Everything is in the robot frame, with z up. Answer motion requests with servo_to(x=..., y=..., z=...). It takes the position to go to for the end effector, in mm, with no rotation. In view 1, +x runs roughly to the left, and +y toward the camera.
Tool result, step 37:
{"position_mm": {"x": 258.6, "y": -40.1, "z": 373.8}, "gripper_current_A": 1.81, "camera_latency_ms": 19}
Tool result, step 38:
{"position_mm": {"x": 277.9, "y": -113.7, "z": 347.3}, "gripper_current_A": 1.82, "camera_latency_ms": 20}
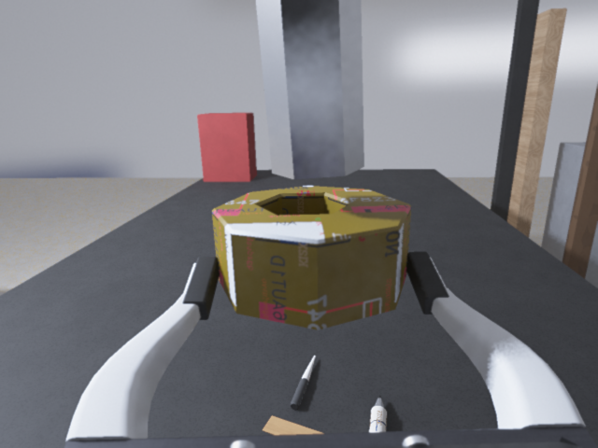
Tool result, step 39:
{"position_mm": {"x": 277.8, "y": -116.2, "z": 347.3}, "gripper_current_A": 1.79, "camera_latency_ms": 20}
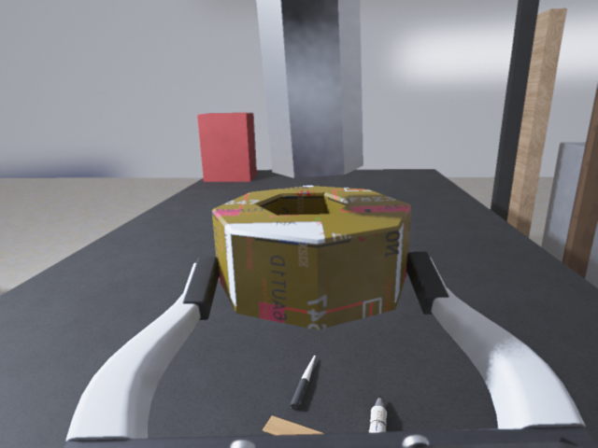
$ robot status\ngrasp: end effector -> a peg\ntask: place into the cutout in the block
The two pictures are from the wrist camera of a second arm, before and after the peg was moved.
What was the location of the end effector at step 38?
{"x": 277.9, "y": -113.7, "z": 347.3}

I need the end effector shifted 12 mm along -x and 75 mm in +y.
servo_to(x=265.8, y=-41.2, z=347.3)
